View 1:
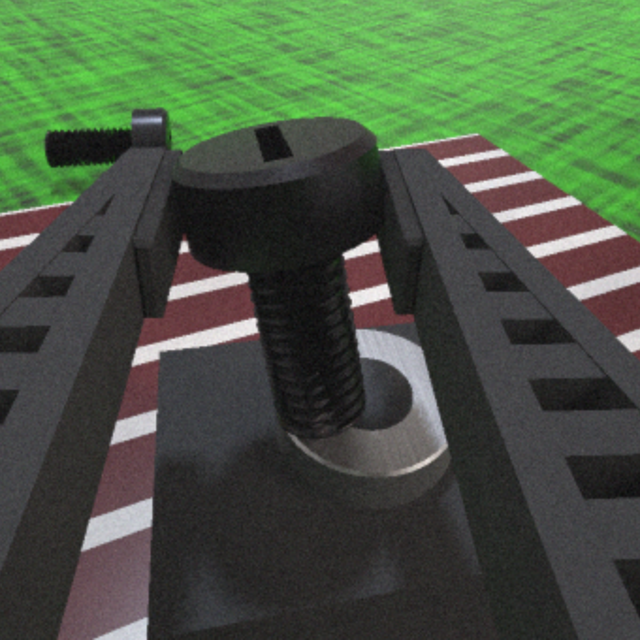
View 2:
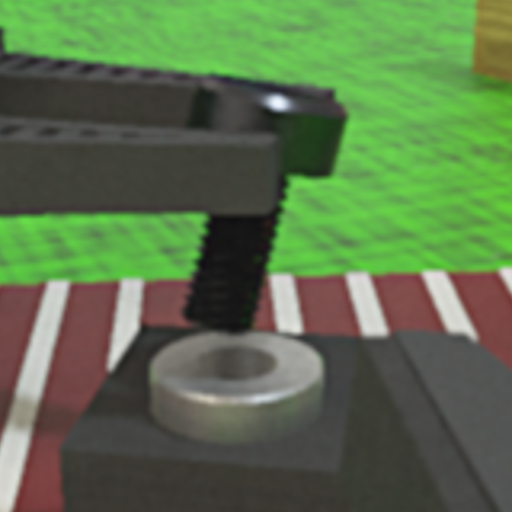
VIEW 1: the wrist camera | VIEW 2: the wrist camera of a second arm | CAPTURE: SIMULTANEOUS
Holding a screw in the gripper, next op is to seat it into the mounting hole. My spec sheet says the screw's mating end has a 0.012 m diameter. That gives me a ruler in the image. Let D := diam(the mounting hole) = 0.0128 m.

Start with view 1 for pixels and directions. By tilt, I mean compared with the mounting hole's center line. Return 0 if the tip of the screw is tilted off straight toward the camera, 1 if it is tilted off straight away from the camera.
0
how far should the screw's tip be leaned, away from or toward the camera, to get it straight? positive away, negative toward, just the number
+10°
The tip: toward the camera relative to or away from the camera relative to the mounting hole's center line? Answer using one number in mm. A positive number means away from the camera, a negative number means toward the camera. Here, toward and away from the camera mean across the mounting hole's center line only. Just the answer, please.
-6.3
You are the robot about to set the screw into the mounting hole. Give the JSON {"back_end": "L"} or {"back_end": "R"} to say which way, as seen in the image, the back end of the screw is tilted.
{"back_end": "L"}
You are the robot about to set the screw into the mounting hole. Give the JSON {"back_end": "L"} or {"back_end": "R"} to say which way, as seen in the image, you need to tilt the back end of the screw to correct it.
{"back_end": "R"}
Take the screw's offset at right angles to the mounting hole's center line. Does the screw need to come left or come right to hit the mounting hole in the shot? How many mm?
Right, 5.9 mm
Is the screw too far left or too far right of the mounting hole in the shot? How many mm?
Left, 5.9 mm
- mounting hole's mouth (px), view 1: [367, 391]
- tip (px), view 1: [322, 408]
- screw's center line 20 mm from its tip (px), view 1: [296, 270]
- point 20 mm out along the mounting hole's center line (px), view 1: [379, 279]
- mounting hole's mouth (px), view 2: [235, 363]
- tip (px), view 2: [216, 323]
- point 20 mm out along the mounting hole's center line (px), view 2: [234, 234]
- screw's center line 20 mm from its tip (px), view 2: [248, 196]
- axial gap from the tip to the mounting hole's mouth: 3.2 mm
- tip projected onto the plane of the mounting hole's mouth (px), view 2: [217, 342]
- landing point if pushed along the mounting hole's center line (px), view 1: [321, 424]
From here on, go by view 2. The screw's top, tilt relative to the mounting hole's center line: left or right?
right
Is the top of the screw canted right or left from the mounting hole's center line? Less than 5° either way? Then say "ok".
right
